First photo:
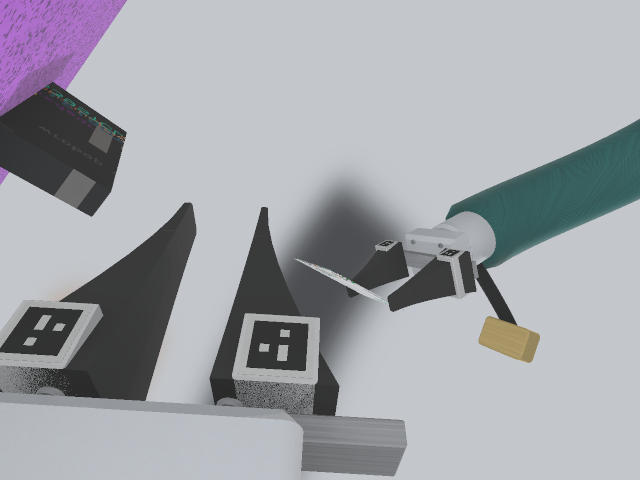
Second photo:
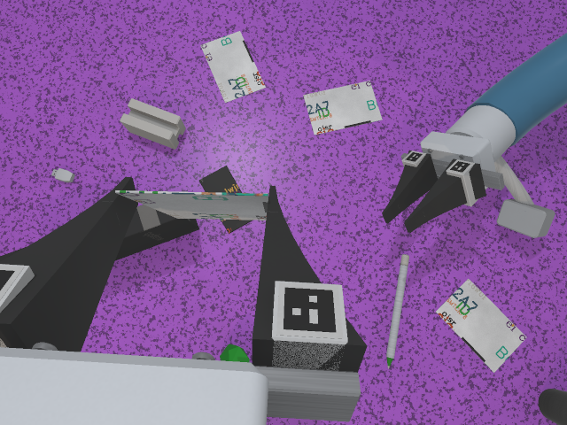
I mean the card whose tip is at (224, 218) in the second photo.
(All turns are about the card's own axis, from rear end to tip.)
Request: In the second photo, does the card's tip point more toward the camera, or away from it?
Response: Away
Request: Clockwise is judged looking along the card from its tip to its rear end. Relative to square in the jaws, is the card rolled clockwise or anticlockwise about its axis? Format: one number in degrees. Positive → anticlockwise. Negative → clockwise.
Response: -2
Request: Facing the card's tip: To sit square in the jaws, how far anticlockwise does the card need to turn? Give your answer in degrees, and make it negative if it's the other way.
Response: 2
